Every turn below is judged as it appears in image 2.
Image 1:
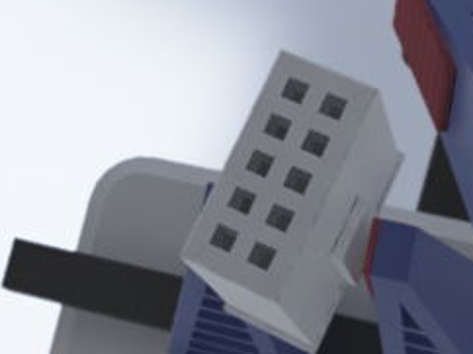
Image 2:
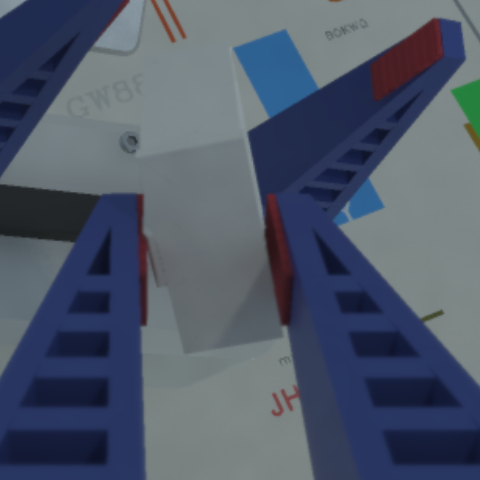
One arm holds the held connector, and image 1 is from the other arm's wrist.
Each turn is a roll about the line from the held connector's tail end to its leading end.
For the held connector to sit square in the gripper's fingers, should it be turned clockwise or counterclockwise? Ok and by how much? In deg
13° clockwise
